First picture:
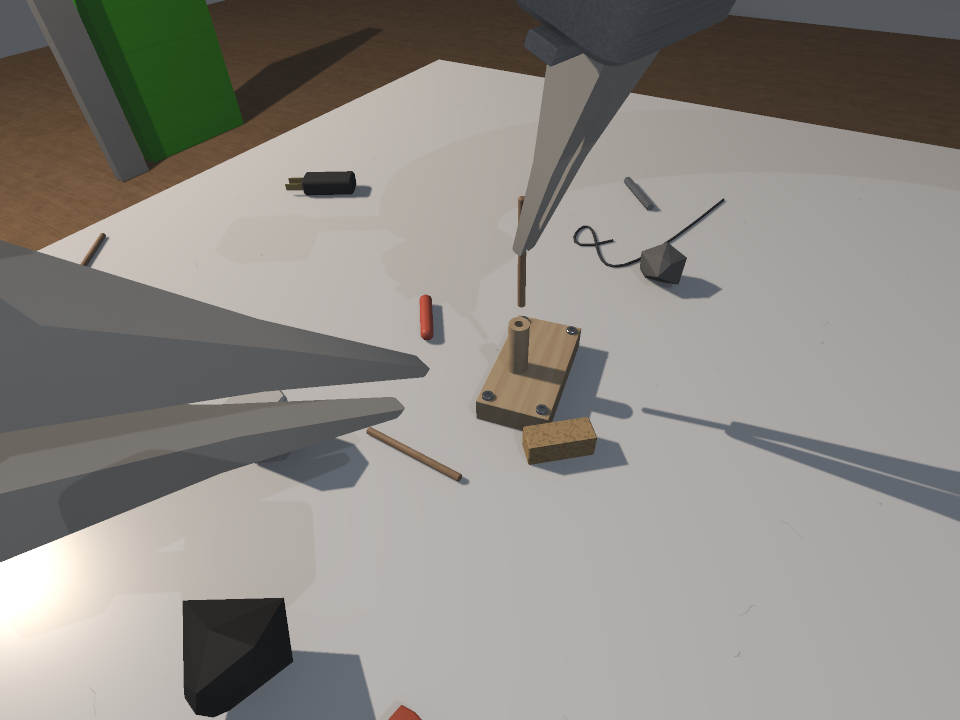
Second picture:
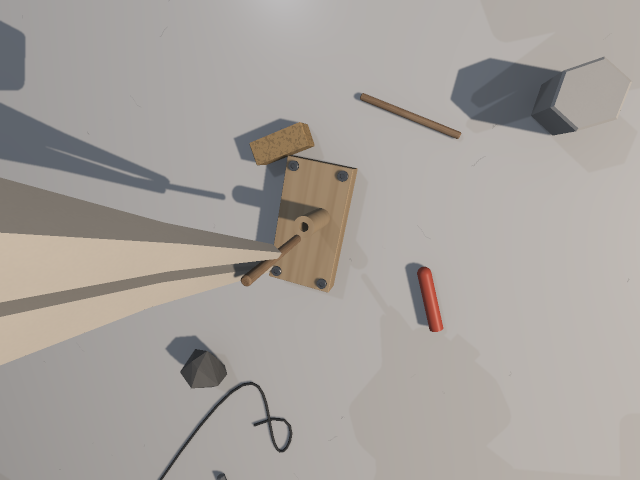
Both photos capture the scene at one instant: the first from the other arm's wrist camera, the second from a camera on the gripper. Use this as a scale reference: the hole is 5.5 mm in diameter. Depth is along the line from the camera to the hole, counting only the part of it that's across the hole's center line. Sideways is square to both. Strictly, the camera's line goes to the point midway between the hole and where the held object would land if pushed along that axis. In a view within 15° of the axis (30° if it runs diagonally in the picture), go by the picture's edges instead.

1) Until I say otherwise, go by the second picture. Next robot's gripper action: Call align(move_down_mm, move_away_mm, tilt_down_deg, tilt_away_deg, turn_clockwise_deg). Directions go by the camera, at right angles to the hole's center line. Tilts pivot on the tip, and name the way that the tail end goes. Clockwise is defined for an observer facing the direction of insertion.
align(-3.7, -2.9, -3, 0, 0)
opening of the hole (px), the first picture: x=519, y=323
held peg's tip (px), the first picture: x=521, y=305
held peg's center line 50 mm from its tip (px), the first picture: x=522, y=225
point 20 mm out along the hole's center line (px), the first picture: x=520, y=296
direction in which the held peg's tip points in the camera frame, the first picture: [0.04, 0.75, 0.66]
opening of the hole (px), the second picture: x=303, y=227
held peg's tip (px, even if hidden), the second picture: x=297, y=238
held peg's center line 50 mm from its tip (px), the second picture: x=261, y=268
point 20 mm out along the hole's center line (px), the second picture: x=291, y=233
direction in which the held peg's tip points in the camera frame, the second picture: [0.24, -0.25, 0.94]
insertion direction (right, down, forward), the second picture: [0.27, -0.20, 0.94]
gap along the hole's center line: 9.6 mm
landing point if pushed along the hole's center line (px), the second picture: x=302, y=235
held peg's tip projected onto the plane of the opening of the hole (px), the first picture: x=520, y=318
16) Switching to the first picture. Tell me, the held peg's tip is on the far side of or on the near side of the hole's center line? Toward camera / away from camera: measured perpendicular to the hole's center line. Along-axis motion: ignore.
far side
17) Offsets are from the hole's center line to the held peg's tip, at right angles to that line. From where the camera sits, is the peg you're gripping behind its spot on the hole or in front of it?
Behind
